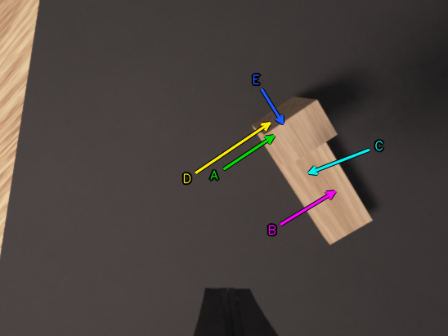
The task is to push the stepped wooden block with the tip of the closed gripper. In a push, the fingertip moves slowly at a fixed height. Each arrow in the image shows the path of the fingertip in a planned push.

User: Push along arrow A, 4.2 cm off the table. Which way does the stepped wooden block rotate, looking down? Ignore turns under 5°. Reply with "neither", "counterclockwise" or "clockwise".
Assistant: clockwise
